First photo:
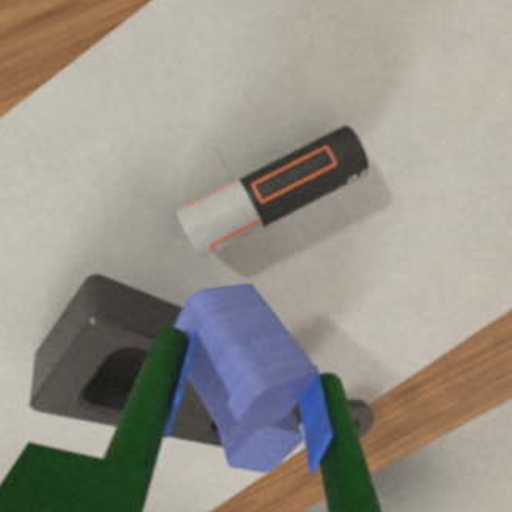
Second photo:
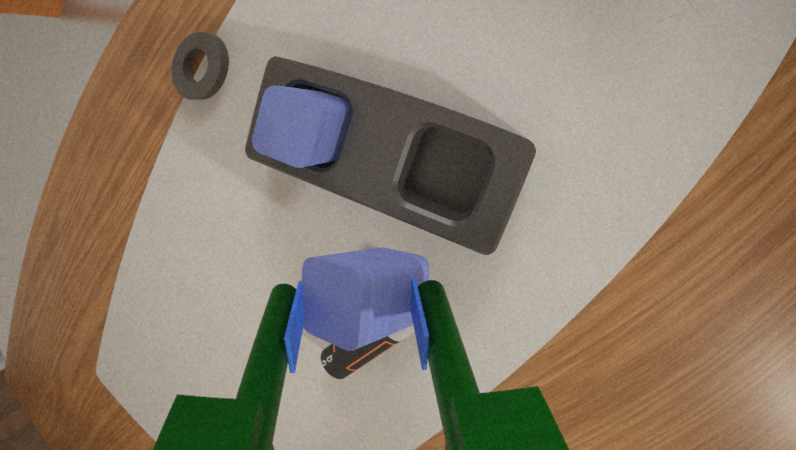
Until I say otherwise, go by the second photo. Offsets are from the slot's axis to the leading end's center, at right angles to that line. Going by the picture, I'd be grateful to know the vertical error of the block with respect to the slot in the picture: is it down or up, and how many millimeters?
Down, 41.1 mm
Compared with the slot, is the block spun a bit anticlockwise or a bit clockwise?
anticlockwise
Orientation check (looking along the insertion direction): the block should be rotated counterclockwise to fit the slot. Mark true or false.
False
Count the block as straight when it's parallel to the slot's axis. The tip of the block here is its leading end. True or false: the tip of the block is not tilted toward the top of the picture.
True
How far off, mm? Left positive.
14.4 mm
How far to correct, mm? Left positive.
-14.4 mm
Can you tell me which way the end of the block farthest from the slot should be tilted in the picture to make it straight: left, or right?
Right
